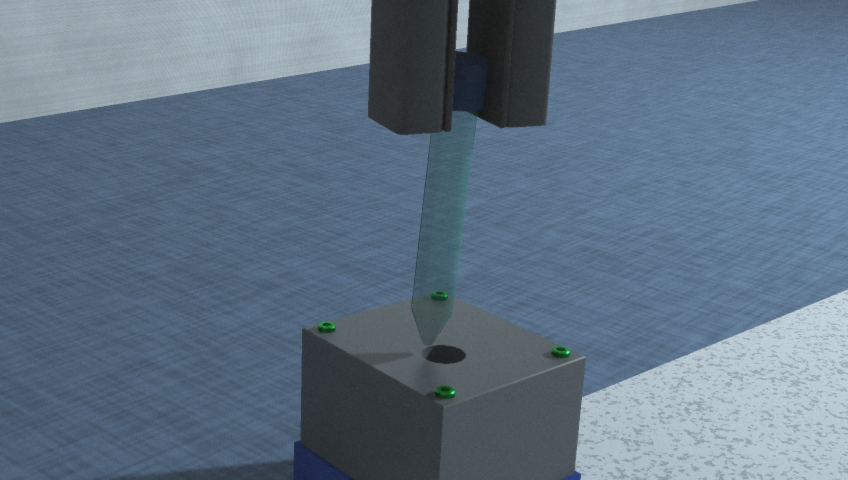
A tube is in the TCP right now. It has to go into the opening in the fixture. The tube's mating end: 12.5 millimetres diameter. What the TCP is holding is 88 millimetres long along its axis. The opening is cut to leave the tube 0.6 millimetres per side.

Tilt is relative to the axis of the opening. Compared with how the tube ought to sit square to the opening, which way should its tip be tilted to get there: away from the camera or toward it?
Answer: Toward it
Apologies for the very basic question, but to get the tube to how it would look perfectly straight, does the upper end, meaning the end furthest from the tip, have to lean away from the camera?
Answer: Yes
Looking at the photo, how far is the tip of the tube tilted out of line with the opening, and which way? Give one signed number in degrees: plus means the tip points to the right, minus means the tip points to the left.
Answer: -3°
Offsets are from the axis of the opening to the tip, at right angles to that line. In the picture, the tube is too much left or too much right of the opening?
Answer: Too much left
